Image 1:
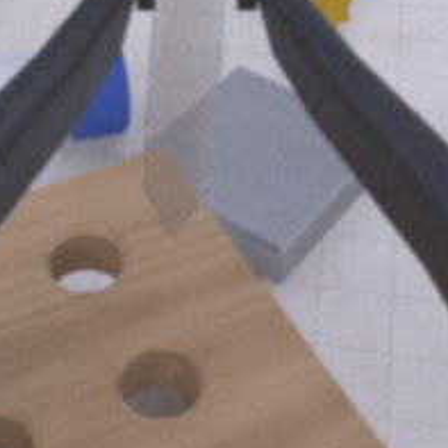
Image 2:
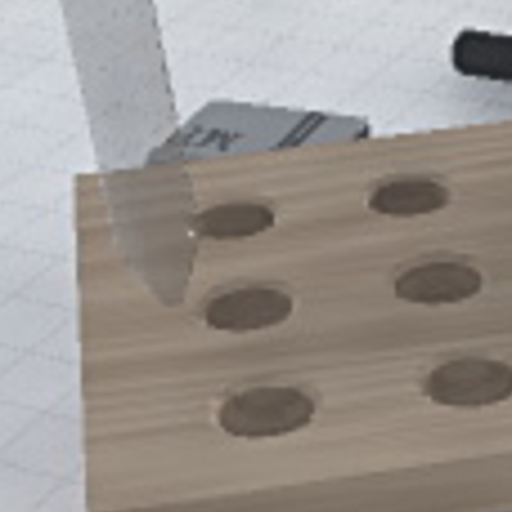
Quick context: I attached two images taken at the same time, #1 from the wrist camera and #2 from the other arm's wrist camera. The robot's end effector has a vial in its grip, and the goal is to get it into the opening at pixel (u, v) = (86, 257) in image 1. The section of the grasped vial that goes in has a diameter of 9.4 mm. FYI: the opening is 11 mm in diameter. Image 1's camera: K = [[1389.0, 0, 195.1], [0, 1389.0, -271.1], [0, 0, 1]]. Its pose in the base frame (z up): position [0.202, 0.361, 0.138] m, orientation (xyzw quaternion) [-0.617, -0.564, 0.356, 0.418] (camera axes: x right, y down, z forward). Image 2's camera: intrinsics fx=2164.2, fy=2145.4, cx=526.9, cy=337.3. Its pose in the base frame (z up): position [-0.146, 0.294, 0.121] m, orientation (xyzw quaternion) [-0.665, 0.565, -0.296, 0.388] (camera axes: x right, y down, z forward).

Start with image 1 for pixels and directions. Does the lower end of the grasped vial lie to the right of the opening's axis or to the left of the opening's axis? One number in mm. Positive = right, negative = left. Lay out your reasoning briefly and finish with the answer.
Tip at (172, 230), opening at (86, 257)
Gap along the axis ≈ 9.5 mm
Pushed straight in, it lands at (170, 282)
Its miss has a component of 84.2 px right
Scale that way ≈ 7.01 px/mm
Offset = 84.2 / 7.01 = 12.0 mm
Answer: 12.0
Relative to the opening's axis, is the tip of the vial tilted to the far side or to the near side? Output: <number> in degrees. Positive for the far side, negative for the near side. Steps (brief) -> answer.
If it were straight, the vial would be seen about 47° from end-on
It's seen about 49° from end-on
Its rear end leans 49 - 47 = 2° to the far side, so its tip points to the near side
Answer: -2
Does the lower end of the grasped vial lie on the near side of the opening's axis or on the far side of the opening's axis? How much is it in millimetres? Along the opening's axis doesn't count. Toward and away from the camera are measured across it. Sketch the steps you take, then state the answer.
Image 1: tip at (172, 230), opening at (86, 257)
Image 2: tip at (172, 302), opening at (265, 405)
Let g be the gap along the axis, d the offset away from image 1's camera, and s the offset to the right in image 1
s ≈ 12.0 mm
In image 1 it looks 3.2 mm out along the axis: 0.72 g + 0.7 d - 0.03 s = 3.2
In image 2 it looks 13.1 mm out along the axis: 0.84 g - 0.49 d + 0.23 s = 13.1
Solving: g = 9.5 mm, d = -4.7 mm
Answer: Near side, 4.7 mm
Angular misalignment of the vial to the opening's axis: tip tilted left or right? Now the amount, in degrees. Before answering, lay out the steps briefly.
Tip at (172, 230)
30 mm back along its center line: (186, 46)
If it were straight, that would be at (177, 52)
The difference has a component of 8.4 px right
At about 7.65 px/mm, that's 8.4 / 7.65 = 1.1 mm
Its rear end leans asin(1.1 / 30) = 2° that way, so its tip points left
Answer: Left, 2°
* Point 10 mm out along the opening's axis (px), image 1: (86, 203)
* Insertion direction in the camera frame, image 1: [-0.03, 0.92, 0.40]
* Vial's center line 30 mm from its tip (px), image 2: (121, 66)
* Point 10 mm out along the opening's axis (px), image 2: (255, 330)
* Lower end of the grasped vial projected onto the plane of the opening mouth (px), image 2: (183, 372)
